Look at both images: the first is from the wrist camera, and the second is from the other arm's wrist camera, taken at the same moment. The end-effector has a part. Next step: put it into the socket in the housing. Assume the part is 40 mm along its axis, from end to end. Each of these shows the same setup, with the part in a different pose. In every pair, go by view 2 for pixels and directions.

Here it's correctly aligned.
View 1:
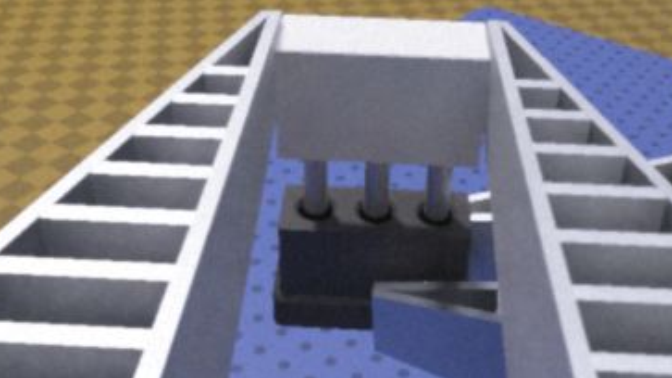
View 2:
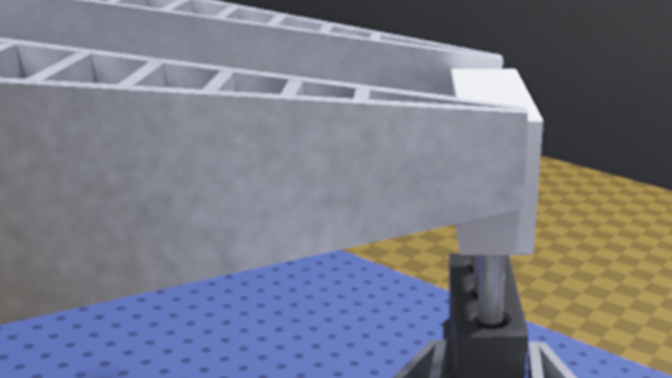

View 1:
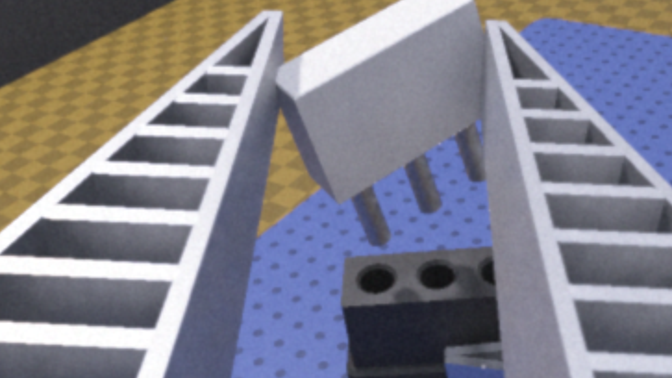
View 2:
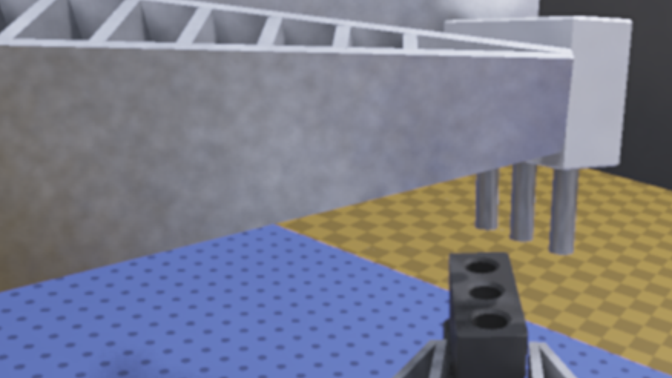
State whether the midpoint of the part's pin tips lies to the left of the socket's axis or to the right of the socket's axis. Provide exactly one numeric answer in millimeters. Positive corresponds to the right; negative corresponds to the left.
+6.9
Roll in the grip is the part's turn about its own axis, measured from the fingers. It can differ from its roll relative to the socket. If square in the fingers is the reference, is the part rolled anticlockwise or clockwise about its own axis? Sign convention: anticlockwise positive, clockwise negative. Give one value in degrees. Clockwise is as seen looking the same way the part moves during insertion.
+31
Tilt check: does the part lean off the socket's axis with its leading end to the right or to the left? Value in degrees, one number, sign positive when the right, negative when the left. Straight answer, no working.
+1
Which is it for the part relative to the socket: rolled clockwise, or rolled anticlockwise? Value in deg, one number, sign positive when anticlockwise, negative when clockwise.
+31
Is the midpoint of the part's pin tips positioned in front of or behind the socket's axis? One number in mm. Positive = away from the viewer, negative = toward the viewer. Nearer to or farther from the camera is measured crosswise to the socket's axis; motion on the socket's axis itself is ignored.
+0.8
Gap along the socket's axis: 11.4 mm

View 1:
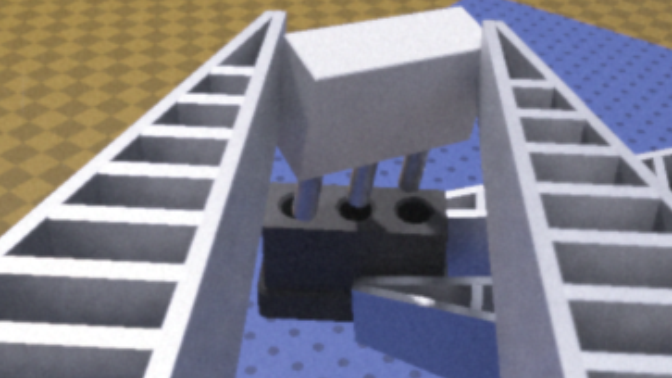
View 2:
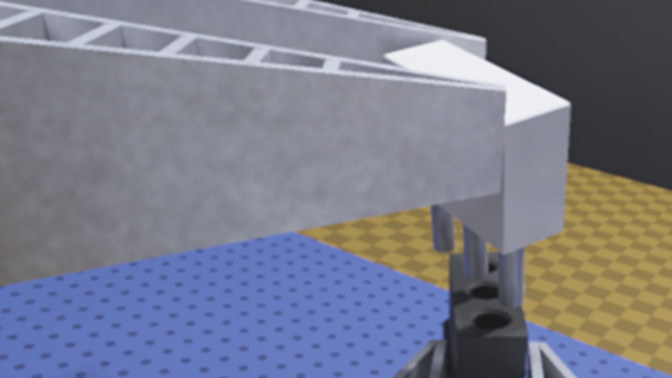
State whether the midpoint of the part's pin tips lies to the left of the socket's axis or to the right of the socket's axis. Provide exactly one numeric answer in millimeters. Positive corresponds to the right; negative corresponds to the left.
-2.0
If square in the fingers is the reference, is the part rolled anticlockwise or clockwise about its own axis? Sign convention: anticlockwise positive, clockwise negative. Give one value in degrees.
+30
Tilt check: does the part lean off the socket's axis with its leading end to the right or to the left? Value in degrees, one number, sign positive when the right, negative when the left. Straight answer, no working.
+3
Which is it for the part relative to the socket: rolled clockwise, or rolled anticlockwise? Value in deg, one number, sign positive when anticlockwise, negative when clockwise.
+31
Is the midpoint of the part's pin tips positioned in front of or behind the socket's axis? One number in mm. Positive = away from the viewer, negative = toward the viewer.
-0.6
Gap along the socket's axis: 4.3 mm

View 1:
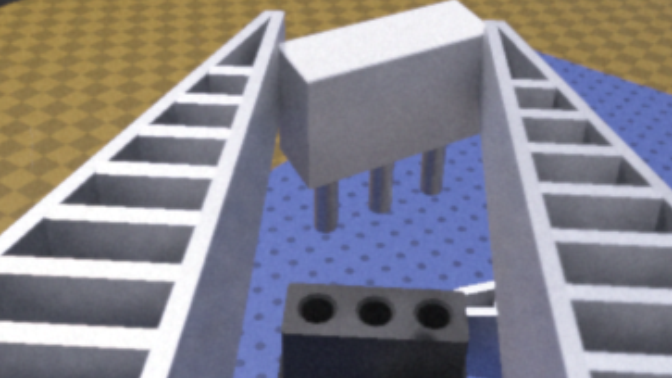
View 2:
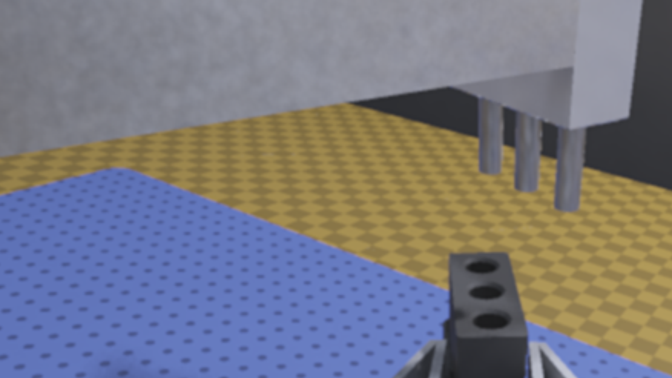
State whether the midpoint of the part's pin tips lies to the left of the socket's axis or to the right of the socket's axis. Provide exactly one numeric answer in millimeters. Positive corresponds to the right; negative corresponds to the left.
+7.2
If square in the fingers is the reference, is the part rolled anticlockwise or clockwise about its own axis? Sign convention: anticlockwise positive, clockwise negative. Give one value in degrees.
+30
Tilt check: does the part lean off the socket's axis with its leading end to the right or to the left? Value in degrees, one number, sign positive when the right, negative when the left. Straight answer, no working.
+1
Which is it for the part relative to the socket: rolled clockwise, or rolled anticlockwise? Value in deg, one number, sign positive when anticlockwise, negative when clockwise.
+30
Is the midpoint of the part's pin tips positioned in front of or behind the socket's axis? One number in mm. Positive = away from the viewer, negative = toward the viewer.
+1.0
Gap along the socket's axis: 22.0 mm

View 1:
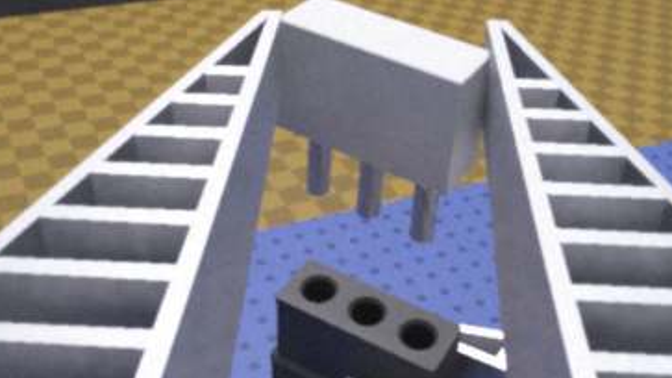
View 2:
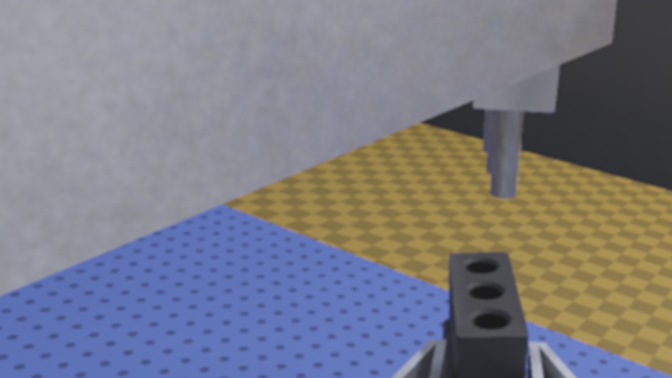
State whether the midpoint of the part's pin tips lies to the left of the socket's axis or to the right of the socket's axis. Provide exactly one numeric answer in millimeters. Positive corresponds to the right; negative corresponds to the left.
+1.7
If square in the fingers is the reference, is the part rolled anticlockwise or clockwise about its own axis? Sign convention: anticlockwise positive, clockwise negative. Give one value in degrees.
-29
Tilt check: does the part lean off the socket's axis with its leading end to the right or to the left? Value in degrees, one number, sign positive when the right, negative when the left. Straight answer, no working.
-2
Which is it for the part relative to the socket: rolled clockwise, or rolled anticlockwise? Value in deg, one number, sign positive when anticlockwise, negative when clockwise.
-1
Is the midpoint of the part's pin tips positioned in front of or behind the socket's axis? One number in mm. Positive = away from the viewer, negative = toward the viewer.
+2.1
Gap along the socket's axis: 24.7 mm
